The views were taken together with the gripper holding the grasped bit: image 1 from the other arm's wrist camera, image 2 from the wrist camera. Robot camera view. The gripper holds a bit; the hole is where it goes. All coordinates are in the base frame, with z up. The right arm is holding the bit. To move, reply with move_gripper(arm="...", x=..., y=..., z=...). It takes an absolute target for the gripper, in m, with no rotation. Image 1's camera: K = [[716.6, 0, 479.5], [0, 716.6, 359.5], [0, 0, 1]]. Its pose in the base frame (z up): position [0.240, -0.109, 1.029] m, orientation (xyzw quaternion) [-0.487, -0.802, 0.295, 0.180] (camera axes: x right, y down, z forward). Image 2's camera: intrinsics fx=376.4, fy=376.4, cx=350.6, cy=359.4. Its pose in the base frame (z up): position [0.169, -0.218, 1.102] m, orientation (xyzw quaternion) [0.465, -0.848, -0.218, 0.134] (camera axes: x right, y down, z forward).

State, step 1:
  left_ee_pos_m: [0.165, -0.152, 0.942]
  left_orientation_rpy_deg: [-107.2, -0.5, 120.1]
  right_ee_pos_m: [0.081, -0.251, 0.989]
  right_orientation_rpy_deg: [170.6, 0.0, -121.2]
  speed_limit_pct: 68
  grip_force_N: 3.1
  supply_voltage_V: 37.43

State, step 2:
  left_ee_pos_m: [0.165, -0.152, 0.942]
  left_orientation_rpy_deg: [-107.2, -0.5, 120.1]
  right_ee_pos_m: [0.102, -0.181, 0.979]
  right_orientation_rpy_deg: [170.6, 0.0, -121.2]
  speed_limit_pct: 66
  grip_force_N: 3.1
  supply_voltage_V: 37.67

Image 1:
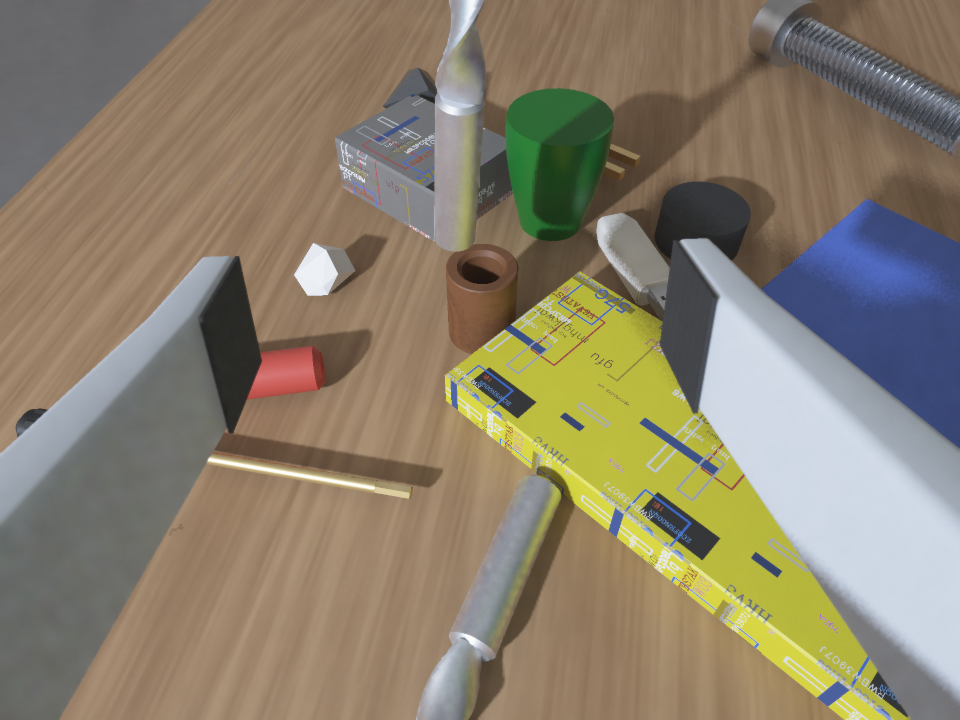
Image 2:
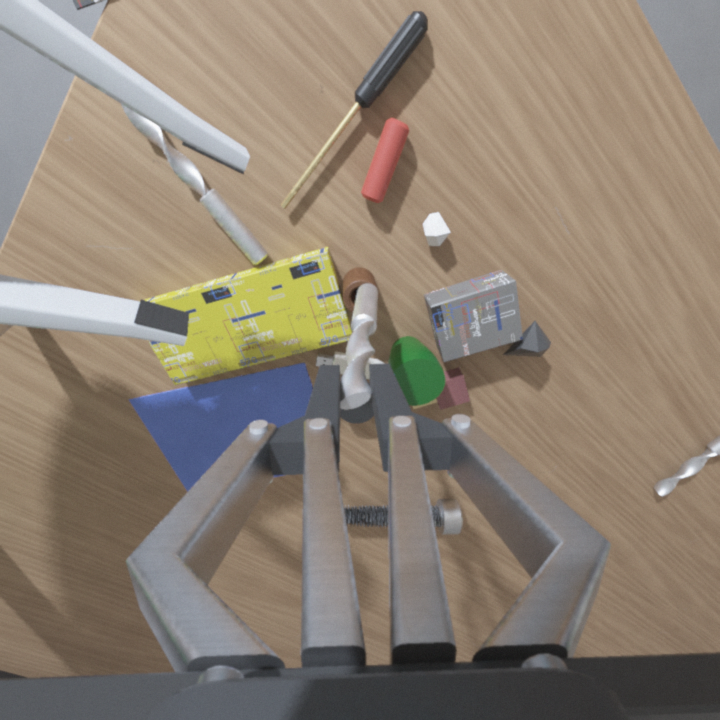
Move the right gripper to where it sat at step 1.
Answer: move_gripper(arm="right", x=0.081, y=-0.251, z=0.989)

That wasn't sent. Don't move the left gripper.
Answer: move_gripper(arm="left", x=0.165, y=-0.152, z=0.942)

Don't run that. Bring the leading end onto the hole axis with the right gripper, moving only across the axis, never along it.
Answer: move_gripper(arm="right", x=0.097, y=-0.174, z=0.979)
